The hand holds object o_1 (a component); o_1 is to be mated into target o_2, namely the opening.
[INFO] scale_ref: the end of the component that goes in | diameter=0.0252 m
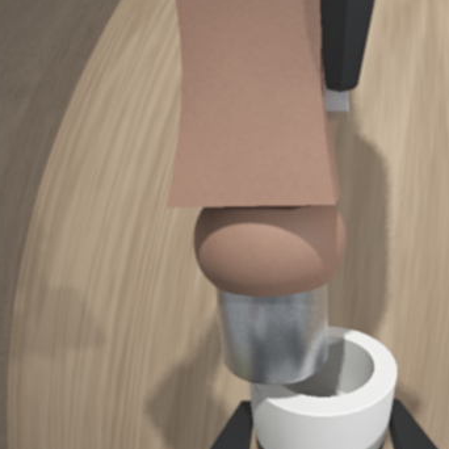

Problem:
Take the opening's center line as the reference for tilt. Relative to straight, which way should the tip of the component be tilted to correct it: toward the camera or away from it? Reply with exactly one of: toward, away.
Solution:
away
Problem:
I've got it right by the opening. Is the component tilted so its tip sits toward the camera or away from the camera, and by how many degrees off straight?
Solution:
Tip toward the camera, 7.6°
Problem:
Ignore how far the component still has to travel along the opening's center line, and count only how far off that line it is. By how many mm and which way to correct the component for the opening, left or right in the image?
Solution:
12 mm right
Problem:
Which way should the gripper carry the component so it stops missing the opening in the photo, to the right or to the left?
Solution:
It should carry it to the right.
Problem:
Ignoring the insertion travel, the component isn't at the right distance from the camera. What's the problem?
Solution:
It's too close to the camera.
